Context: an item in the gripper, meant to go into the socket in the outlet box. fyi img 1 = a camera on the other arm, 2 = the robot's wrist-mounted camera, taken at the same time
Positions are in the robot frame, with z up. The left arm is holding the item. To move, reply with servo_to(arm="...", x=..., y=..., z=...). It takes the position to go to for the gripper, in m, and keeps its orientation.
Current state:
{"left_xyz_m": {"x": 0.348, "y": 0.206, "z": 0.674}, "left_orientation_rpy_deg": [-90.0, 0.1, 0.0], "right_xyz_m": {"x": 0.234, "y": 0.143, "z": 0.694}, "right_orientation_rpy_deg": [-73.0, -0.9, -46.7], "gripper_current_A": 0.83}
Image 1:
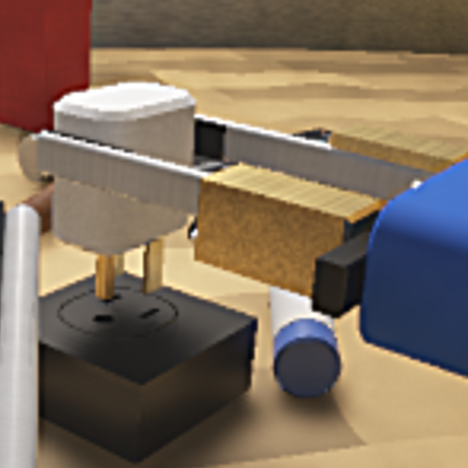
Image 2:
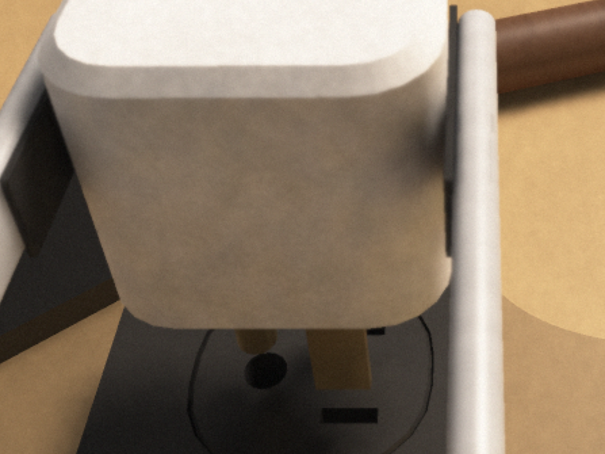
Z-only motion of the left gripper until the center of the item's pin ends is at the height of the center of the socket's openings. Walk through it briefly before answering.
Now at {"x": 0.348, "y": 0.206, "z": 0.674}
Move by {"x": 0.000, "y": 0.000, "z": -0.006}
x: 0.348 + 0.000 = 0.348
y: 0.206 + 0.000 = 0.206
z: 0.674 - 0.006 = 0.668
Final answer: servo_to(arm="left", x=0.348, y=0.206, z=0.668)

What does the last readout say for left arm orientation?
[-90.0, 0.1, 0.0]
